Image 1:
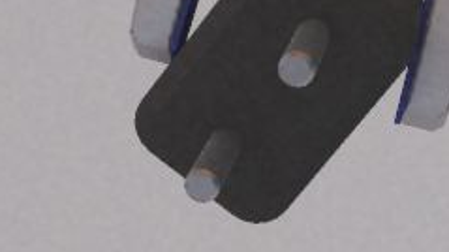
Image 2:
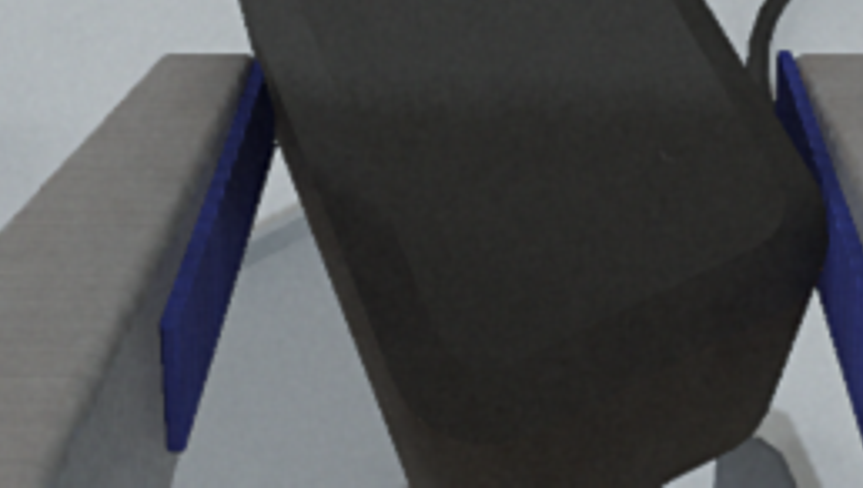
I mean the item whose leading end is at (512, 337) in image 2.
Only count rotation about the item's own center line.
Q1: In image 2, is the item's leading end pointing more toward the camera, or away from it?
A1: away
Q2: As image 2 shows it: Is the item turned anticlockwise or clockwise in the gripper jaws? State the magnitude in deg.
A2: anticlockwise, 25 deg
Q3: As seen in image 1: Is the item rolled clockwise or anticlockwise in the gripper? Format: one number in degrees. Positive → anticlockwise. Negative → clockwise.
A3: -25
